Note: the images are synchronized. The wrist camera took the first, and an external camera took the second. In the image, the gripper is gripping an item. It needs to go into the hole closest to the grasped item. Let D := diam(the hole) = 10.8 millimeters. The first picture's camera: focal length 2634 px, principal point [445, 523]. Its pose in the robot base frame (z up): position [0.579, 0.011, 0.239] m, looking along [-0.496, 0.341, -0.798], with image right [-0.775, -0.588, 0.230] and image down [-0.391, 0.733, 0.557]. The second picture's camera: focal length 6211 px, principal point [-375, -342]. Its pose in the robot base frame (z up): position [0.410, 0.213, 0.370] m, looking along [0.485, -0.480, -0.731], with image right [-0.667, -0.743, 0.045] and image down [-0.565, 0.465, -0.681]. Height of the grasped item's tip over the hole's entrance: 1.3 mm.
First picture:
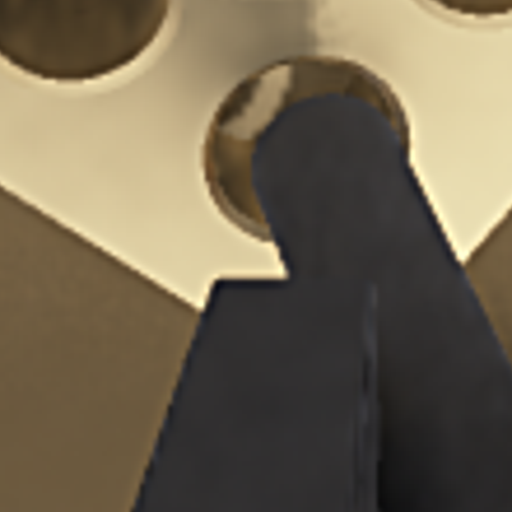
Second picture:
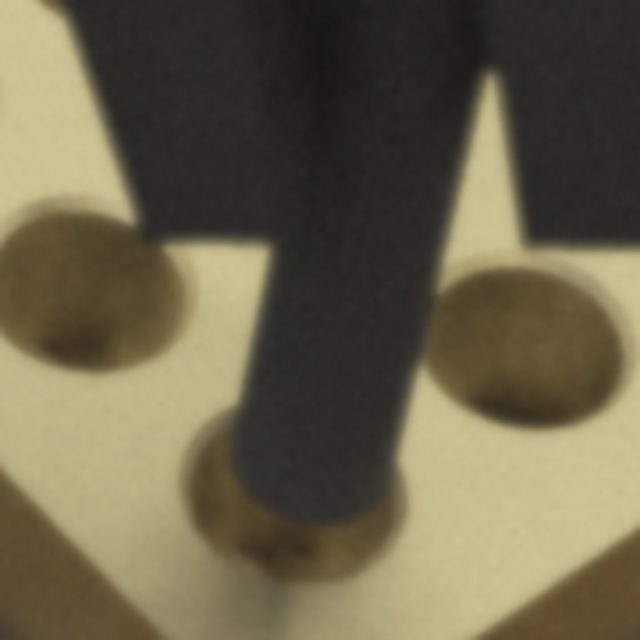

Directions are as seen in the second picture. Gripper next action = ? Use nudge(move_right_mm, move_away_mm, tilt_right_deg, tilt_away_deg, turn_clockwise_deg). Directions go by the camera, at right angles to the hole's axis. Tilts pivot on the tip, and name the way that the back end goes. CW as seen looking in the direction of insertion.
nudge(-0.6, -0.5, 0, 0, 0)
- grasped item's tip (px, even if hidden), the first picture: [322, 155]
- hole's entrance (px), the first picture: [307, 153]
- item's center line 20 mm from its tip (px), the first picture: [399, 331]
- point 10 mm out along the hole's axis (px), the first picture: [342, 235]
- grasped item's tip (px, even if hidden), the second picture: [309, 471]
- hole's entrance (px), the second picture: [293, 490]
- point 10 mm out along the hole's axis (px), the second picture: [317, 375]
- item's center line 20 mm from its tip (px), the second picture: [360, 235]
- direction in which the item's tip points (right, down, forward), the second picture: [-0.05, 0.68, 0.73]
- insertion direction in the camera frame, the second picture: [-0.05, 0.68, 0.73]
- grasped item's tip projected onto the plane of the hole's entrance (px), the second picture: [306, 485]
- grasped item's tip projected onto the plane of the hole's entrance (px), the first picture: [318, 145]
